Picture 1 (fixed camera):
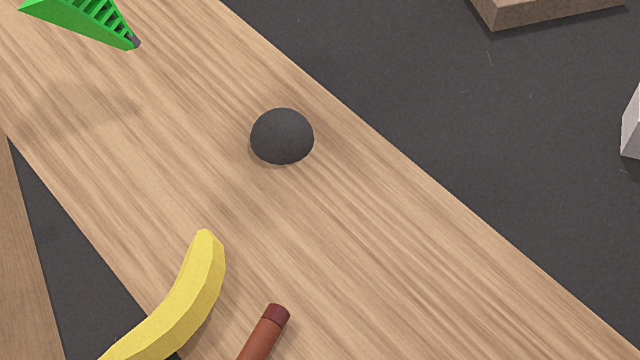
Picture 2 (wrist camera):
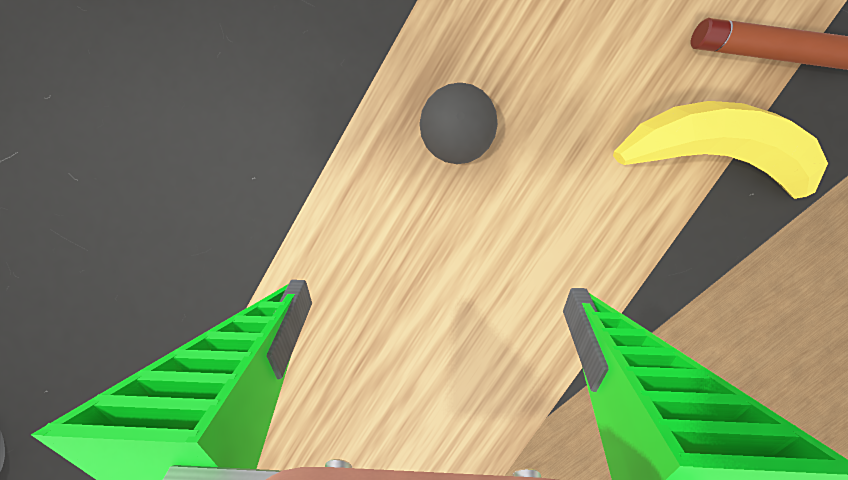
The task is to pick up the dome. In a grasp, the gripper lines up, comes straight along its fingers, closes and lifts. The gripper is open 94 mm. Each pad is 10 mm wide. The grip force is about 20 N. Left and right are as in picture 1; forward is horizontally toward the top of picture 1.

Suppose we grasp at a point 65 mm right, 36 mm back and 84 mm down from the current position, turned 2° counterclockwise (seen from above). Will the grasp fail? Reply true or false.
true
